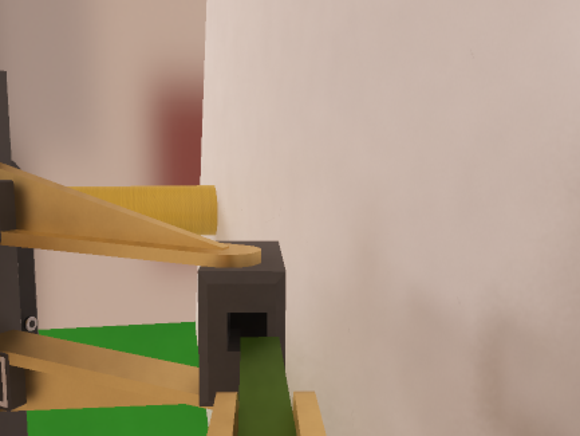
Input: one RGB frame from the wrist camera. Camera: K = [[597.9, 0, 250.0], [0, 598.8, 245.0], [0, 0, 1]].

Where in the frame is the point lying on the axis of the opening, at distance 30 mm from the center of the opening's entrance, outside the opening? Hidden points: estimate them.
[243, 386]
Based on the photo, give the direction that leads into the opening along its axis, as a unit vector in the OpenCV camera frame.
[0.01, -0.15, 0.99]
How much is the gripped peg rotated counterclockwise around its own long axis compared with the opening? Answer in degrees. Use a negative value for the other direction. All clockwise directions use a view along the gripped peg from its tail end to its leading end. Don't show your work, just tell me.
1
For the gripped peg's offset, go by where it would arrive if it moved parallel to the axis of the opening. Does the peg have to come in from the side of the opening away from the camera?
Yes
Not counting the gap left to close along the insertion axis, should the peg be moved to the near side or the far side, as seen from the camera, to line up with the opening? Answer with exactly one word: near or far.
near
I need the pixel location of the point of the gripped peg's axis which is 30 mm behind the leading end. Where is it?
[264, 418]
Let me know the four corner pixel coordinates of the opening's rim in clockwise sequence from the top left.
[226, 312], [267, 312], [267, 351], [227, 351]
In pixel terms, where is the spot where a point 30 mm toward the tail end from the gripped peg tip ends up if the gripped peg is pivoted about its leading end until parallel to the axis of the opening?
[261, 418]
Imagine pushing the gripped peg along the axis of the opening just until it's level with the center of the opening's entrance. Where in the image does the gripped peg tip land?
[260, 347]
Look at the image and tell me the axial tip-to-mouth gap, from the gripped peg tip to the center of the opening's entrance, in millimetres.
4.9 mm
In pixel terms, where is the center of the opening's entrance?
[247, 332]
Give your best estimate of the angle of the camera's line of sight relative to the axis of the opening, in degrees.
17°
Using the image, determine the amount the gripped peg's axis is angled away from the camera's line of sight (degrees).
19°
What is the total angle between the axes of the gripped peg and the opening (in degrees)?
1°
